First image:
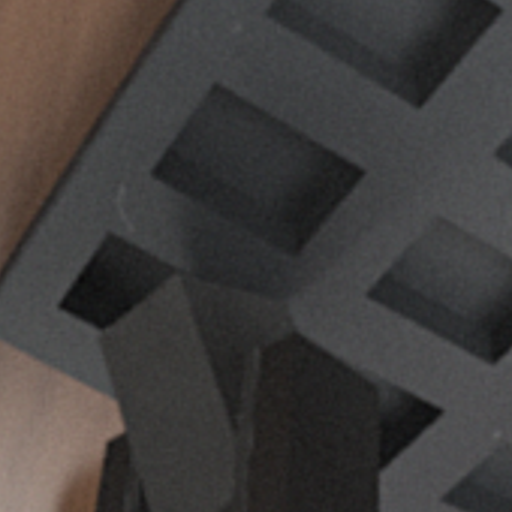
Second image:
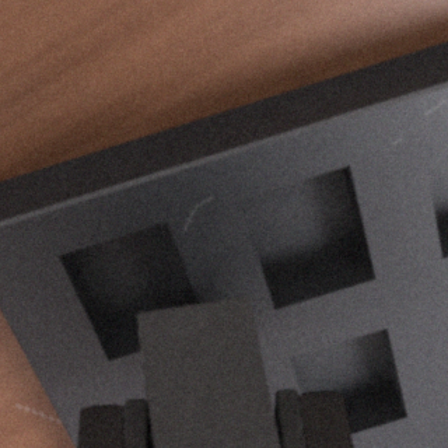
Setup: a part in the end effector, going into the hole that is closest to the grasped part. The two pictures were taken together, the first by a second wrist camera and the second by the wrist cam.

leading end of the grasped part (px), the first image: [193, 318]
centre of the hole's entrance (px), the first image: [152, 308]
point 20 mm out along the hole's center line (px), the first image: [113, 461]
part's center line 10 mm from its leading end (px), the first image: [226, 413]
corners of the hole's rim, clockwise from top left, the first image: [109, 230], [251, 308], [192, 378], [56, 307]
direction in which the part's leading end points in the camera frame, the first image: [-0.36, -0.77, 0.53]
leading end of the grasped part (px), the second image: [191, 325]
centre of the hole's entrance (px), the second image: [136, 294]
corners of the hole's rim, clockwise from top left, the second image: [58, 255], [167, 222], [208, 330], [108, 361]
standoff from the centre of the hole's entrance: 4.1 mm
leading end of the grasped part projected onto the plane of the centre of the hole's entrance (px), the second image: [186, 299]
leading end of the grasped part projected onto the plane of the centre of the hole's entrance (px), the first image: [200, 289]
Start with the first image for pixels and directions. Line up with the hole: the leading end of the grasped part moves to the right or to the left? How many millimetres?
left, 4.0 mm
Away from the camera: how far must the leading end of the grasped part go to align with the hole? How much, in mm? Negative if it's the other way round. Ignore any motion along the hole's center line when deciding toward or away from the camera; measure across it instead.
3.7
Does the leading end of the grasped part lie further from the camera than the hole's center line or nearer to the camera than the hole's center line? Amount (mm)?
nearer, 3.7 mm
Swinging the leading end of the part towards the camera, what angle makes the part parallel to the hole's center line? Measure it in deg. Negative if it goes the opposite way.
-16
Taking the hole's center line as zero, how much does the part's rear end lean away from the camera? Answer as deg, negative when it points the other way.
16
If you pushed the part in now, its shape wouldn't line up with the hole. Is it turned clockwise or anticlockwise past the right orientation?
It's turned clockwise past it.
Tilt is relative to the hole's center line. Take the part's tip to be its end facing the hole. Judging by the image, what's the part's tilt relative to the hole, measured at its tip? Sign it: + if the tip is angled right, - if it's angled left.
-28°
